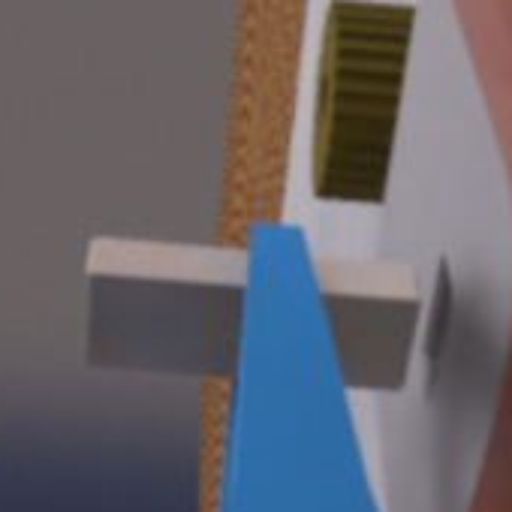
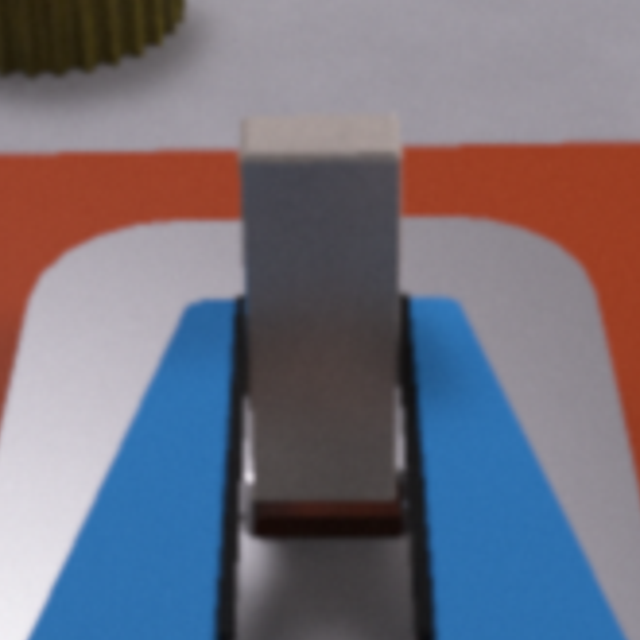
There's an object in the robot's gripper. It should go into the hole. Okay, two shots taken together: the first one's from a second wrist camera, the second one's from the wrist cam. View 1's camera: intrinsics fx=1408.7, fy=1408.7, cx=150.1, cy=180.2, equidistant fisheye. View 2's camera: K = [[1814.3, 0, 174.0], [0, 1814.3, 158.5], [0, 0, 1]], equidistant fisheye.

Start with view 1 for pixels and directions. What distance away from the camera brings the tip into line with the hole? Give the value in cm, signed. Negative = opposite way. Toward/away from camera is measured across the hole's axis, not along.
0.0

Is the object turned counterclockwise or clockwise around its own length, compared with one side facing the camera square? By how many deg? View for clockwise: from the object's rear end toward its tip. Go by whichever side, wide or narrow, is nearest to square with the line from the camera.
Clockwise, 36.0 deg

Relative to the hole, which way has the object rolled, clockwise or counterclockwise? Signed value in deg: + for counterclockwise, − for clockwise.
0.0
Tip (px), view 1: [410, 328]
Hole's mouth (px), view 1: [435, 328]
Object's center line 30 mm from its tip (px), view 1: [93, 302]
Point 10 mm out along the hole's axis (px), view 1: [331, 320]
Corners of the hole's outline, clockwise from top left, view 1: [442, 254], [451, 298], [428, 402], [421, 355]
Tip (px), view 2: [324, 478]
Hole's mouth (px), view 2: [329, 503]
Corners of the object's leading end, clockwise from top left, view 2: [259, 457], [388, 455], [390, 499], [257, 501]
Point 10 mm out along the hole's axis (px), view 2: [328, 402]
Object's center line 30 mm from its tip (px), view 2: [320, 141]
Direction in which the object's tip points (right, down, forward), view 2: [0.06, 0.86, 0.51]
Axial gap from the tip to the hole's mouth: 0.2 cm
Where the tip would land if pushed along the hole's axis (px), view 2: [324, 501]
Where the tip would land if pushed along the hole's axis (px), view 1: [435, 330]
